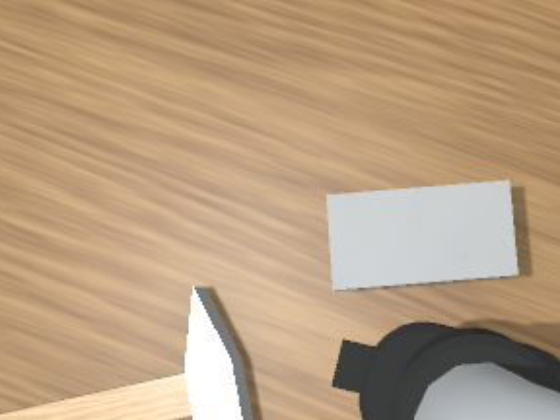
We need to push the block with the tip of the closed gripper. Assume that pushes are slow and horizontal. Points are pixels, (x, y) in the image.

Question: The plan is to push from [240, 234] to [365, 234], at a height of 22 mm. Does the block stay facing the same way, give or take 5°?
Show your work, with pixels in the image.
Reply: In the image, it goes mostly right.
The center of mass is at [422, 237].
The push's line passes through the center of mass.
Pushing right, through the center of mass, slides it with almost no turn.
Answer: Yes
